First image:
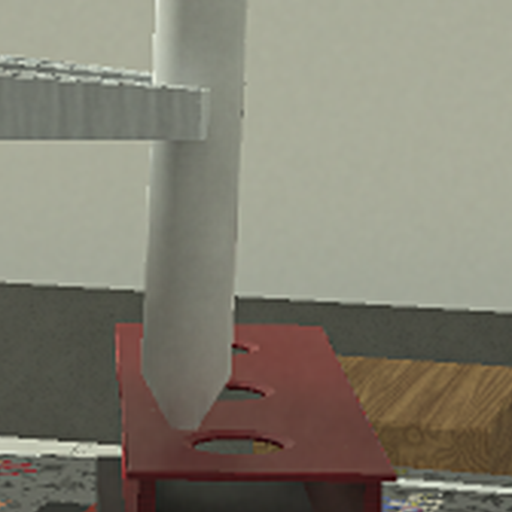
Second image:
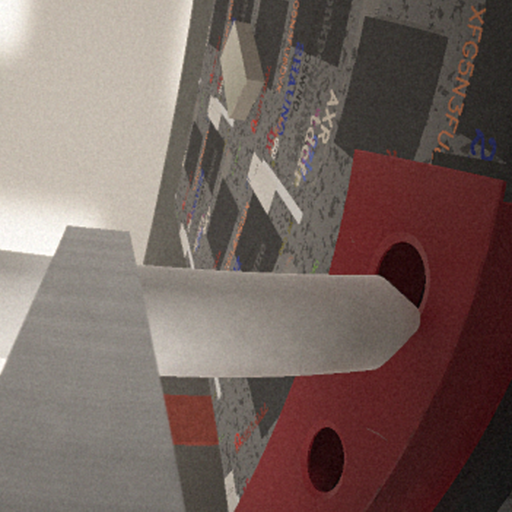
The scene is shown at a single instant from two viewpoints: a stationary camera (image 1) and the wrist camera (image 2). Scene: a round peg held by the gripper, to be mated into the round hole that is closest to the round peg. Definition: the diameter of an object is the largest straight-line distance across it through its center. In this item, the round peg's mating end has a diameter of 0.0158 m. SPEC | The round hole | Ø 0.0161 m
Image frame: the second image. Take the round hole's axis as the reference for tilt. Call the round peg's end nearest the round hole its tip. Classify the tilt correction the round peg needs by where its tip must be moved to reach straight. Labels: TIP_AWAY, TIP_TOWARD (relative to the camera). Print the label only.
TIP_AWAY
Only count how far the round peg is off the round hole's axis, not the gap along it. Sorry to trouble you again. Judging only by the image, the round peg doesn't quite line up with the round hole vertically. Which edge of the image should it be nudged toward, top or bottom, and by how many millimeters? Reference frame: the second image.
Top, 6.7 mm
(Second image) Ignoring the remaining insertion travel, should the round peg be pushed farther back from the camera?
Yes.
